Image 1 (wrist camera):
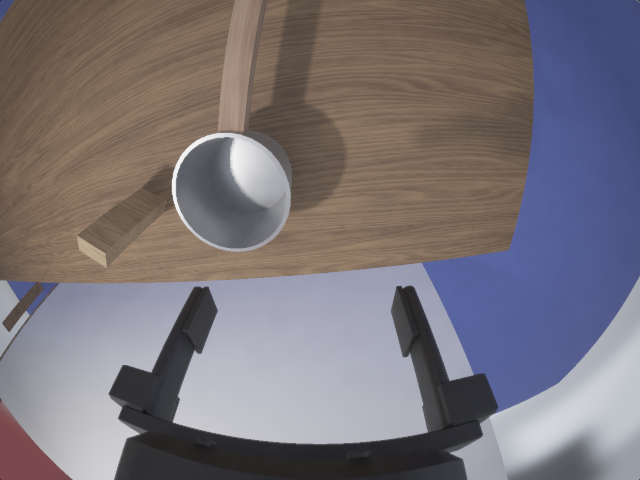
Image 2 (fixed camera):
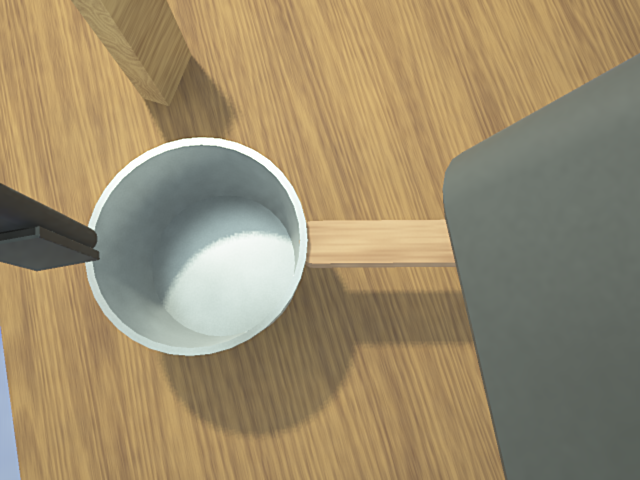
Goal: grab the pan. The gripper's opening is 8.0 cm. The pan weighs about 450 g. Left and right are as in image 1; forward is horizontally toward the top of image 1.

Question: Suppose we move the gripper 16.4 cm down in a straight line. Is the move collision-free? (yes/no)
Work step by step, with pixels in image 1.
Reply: Path of the gripper's tip: (300, 301) to (312, 181)
Height above the table: 18.4 cm to 1.9 cm
Nothing is in the way.
Answer: yes
